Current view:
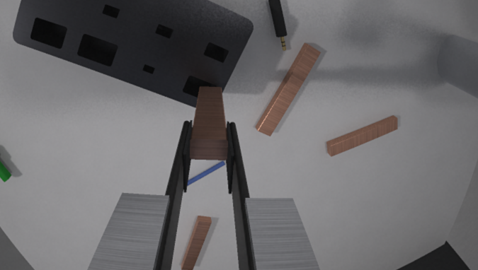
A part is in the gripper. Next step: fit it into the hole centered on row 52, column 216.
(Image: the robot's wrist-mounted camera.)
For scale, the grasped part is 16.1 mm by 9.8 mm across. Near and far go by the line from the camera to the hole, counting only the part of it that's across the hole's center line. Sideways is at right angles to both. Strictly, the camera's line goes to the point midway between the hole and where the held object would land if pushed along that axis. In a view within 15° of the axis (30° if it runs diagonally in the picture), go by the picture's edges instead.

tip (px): (210, 93)
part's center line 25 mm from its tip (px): (210, 102)
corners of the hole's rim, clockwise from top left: (209, 42), (229, 51), (223, 63), (203, 54)
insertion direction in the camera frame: [-0.11, -0.44, 0.89]
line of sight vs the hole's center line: 14.1 degrees
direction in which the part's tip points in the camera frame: [0.02, -0.37, 0.93]
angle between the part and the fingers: 0.0 degrees
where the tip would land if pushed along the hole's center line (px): (209, 90)
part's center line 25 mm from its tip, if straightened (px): (215, 105)

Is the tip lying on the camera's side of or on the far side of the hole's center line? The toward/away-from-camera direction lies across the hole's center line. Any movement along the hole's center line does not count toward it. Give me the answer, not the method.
far side

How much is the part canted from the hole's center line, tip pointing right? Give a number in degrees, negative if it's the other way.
+4.6

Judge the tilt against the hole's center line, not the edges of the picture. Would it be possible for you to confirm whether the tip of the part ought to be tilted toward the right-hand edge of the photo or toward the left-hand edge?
It ought to be tilted toward the left-hand edge.

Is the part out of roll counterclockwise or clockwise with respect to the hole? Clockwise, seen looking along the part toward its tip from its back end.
counterclockwise

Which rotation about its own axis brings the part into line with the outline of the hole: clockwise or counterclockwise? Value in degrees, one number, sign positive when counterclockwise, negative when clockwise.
-22.9

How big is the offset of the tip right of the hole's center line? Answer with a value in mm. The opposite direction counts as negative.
-17

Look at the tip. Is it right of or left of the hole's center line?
left

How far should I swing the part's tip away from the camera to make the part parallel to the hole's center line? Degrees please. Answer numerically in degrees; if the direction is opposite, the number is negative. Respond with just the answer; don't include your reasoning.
-7.7

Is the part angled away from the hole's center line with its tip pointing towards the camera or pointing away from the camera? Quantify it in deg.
7.7 degrees away
